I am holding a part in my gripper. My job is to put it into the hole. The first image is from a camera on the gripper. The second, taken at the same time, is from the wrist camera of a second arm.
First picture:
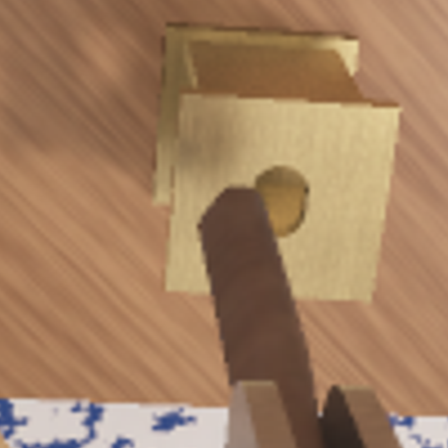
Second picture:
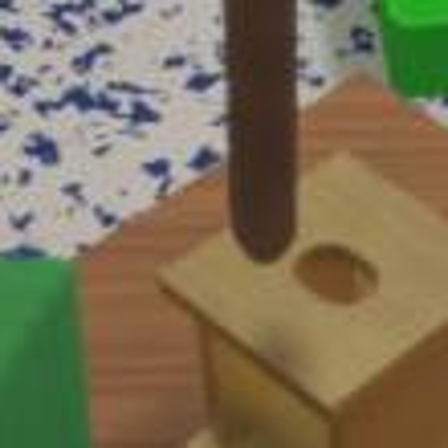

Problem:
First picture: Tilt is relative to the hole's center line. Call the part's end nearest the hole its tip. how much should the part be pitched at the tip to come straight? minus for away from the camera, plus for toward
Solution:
-4°
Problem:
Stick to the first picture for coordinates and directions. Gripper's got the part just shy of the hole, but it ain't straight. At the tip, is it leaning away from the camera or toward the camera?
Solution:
Toward
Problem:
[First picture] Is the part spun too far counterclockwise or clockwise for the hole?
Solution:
Clockwise
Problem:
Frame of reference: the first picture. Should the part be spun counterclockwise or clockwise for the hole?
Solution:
Counterclockwise
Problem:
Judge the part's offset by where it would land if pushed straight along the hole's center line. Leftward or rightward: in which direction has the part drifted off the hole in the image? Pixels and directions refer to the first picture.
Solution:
Leftward
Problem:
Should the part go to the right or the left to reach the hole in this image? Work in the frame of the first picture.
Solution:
The right
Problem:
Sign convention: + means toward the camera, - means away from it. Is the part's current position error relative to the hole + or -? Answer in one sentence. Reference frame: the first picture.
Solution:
The error is +.
